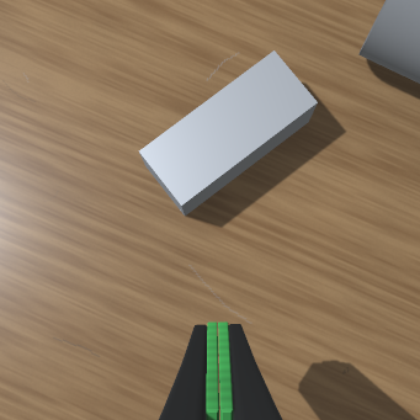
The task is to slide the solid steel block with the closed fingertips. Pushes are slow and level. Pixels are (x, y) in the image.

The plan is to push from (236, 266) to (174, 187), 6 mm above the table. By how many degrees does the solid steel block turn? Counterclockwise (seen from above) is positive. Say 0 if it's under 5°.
-21
